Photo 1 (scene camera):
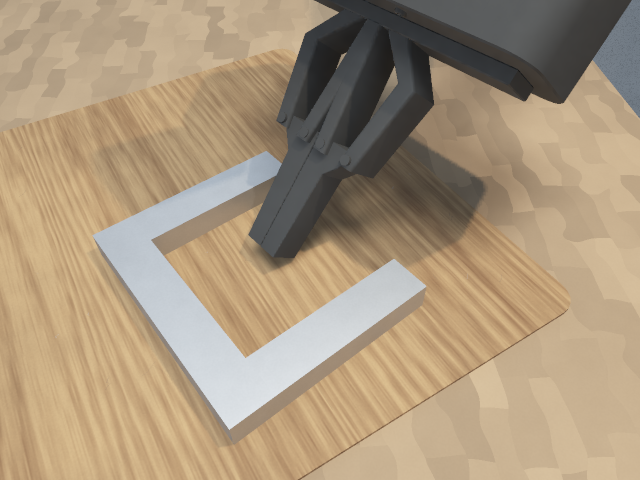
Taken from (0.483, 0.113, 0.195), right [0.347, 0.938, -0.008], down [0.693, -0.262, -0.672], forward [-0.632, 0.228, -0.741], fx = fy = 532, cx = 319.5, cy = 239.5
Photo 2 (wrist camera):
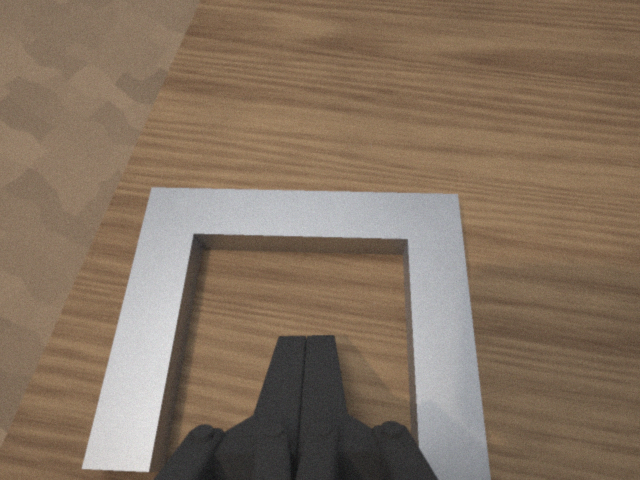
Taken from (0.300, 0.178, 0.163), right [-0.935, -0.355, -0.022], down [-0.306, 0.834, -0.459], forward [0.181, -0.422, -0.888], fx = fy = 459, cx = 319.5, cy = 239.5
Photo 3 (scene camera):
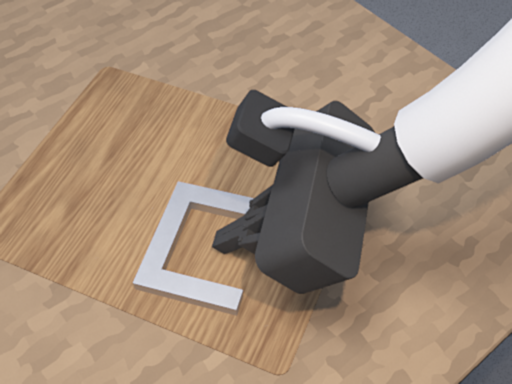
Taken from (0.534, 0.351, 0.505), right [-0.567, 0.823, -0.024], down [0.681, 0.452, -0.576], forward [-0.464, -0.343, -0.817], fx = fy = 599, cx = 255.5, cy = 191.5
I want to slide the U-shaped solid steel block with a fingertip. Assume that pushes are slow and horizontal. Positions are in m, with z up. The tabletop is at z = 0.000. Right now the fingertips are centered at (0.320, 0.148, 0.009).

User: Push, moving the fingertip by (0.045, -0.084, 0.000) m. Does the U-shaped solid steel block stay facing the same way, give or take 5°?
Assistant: Yes.

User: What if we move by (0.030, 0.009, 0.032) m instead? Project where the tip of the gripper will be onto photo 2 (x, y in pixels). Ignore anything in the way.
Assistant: (189, 323)

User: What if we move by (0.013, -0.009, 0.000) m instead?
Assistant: (282, 321)

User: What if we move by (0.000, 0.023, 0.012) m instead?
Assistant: (275, 424)

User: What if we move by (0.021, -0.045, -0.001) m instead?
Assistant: (300, 229)
